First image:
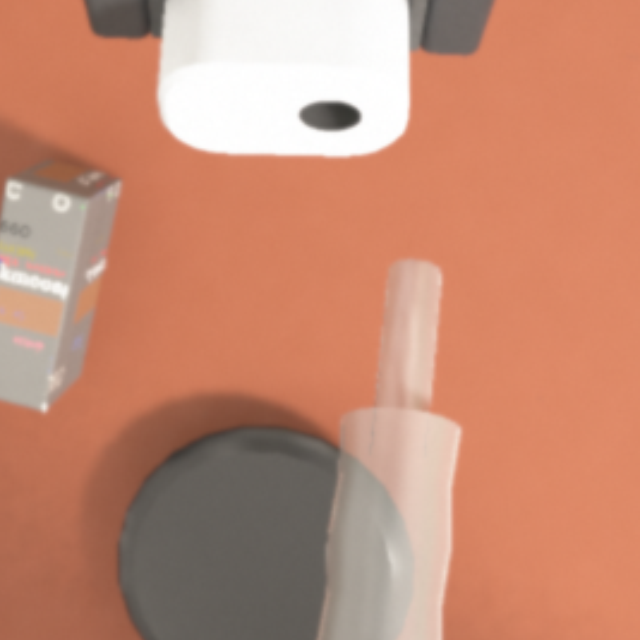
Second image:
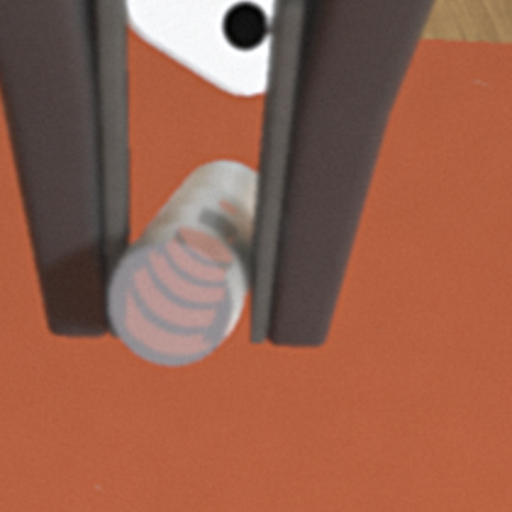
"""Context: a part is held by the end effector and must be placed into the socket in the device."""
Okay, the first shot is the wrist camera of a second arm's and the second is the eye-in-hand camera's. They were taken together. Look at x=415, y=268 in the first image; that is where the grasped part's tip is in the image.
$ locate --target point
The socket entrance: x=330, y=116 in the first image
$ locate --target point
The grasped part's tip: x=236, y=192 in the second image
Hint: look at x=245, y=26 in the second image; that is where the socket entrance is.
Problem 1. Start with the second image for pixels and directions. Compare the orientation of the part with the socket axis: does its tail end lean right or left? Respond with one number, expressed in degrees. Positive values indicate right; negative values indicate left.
-6

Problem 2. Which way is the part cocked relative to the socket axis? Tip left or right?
right

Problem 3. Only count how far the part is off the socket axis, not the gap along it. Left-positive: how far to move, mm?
-1.3 mm

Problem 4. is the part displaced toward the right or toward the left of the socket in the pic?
toward the left

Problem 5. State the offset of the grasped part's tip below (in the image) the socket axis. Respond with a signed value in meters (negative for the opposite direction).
+0.0190
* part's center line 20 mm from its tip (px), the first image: x=396, y=464
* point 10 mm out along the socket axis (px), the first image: x=327, y=214
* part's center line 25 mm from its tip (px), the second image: x=216, y=225
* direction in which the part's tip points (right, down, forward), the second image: [0.08, -0.38, 0.92]
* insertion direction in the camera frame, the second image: [-0.03, -0.38, 0.93]
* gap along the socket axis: 0.0072 m
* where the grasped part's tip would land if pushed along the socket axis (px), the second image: x=234, y=184
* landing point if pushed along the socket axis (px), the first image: x=415, y=203

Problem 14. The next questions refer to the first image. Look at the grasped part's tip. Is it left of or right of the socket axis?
right

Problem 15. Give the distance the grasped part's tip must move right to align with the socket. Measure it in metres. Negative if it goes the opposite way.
-0.0082
